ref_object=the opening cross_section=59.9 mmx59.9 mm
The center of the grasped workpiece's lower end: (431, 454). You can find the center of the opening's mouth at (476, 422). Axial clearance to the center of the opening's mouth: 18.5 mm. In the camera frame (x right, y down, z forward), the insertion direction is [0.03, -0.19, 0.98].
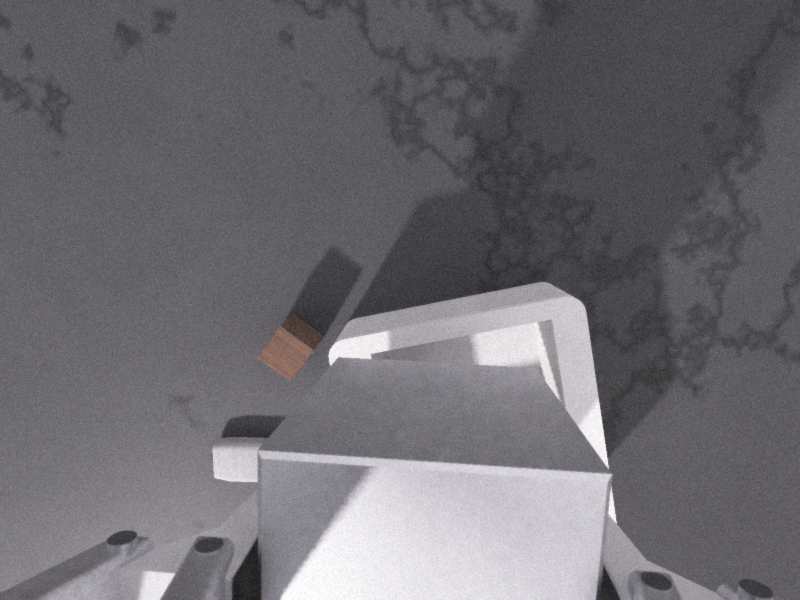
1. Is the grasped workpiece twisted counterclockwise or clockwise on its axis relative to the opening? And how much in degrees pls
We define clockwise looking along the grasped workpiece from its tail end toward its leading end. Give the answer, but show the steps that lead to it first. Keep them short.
Across its leading end, its midline runs from (339, 448) to (524, 461)
Matched to the opening, that would run from (342, 469) to (523, 439)
So it's rolled about 14° clockwise
=> clockwise, 14°

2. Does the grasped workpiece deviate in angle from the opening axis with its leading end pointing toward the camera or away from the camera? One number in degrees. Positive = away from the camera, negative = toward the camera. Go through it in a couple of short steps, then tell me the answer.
Leading end at (431, 454)
50 mm back along its center line: (426, 554)
If it were straight, that would be at (436, 565)
The difference has a component of 11.8 px toward the camera
At about 4.31 px/mm, that's 11.8 / 4.31 = 2.7 mm
Its tail end leans asin(2.7 / 50) = 3° that way, so its leading end points away from the camera
=> 3

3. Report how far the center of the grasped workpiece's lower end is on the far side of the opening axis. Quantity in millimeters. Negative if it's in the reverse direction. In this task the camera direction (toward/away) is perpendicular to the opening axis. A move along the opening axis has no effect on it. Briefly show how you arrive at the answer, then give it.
Leading end at (431, 454), opening at (476, 422)
Gap along the axis ≈ 18.5 mm
Pushed straight in, it lands at (430, 429)
Its miss has a component of 1.1 px away from the camera
Scale that way ≈ 2.8 px/mm
Offset = 1.1 / 2.8 = 0.4 mm
=> 0.4

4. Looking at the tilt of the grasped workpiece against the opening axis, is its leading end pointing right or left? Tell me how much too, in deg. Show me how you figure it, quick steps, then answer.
Leading end at (431, 454)
50 mm back along its center line: (426, 554)
If it were straight, that would be at (436, 565)
The difference has a component of 8.1 px left
At about 4.8 px/mm, that's 8.1 / 4.8 = 1.7 mm
Its tail end leans asin(1.7 / 50) = 2° that way, so its leading end points right
=> right, 2°

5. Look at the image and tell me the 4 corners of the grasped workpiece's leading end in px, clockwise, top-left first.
(341, 359), (531, 370), (518, 547), (338, 533)

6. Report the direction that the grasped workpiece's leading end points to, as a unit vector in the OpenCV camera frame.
[0.07, -0.14, 0.99]

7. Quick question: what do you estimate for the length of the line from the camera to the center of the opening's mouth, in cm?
18.0 cm

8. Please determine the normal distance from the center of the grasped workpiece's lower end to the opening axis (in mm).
15.7 mm
